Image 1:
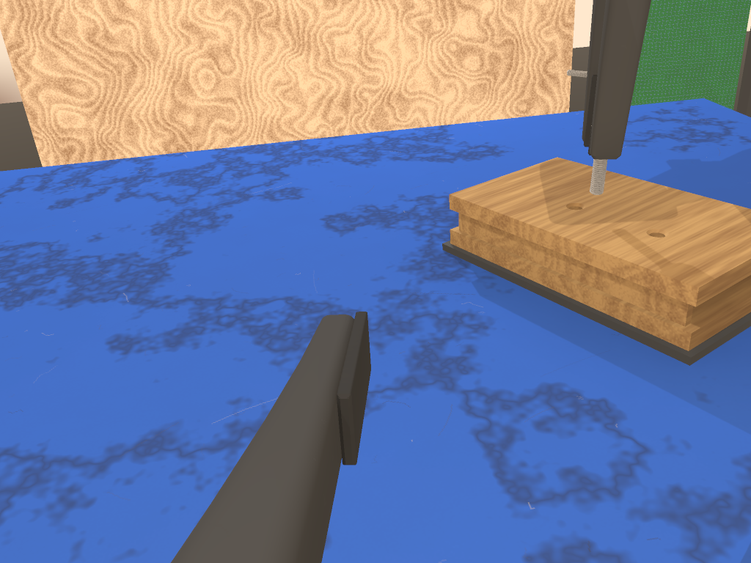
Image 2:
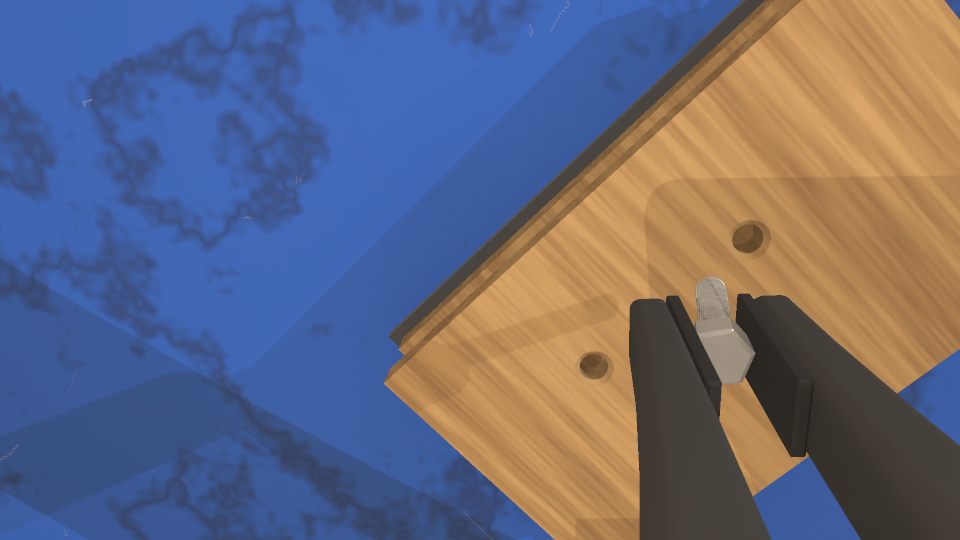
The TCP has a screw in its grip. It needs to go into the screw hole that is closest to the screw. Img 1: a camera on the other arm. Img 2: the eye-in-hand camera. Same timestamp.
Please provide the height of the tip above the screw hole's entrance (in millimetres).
9 mm

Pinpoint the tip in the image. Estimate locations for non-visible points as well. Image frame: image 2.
(710, 290)

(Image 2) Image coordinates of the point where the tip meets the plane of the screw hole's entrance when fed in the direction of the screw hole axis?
(698, 273)

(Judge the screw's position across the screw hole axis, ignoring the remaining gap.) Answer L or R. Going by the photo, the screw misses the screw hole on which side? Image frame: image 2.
L

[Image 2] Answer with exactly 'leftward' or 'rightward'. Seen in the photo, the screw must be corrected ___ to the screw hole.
rightward

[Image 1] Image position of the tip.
(596, 191)

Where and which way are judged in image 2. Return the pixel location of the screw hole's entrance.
(749, 240)

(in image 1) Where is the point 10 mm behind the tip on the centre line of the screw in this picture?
(599, 168)

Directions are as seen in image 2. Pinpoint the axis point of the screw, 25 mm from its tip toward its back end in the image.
(718, 351)

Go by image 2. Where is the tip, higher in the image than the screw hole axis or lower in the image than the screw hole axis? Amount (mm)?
lower, 6 mm

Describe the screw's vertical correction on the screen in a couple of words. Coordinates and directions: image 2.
Move it up

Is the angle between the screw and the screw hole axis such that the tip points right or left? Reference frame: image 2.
right

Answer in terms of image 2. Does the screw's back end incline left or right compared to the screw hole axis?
left

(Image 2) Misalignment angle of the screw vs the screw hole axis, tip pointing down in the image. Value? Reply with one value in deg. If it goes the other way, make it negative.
-1

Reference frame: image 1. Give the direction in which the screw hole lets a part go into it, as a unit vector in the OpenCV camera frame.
[0.07, 0.88, 0.46]

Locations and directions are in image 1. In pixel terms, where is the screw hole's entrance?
(575, 206)

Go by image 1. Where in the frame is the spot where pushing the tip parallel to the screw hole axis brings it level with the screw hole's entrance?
(594, 214)

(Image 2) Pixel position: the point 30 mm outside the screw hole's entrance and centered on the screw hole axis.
(813, 299)
